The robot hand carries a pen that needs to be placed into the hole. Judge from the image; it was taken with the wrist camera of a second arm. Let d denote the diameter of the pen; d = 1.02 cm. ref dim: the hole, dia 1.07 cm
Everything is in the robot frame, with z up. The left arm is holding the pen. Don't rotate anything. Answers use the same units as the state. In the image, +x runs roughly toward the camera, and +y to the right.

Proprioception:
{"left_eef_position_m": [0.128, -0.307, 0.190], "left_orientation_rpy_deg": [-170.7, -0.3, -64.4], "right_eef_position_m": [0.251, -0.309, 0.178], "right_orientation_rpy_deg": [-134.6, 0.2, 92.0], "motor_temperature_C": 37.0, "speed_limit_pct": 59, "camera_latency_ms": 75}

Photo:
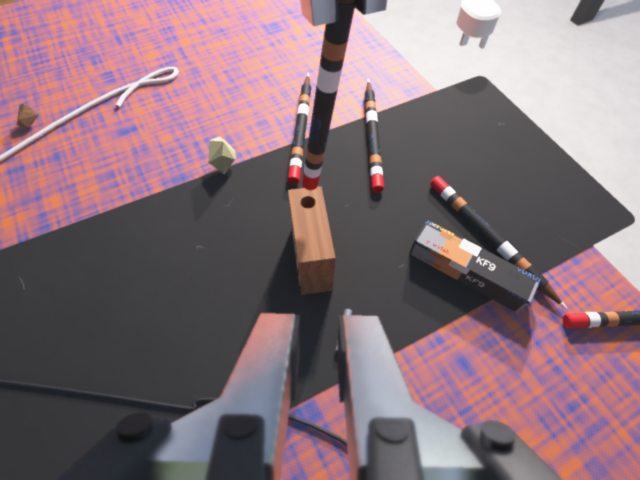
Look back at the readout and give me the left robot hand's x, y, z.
[0.128, -0.307, 0.190]
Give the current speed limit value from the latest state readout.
59%
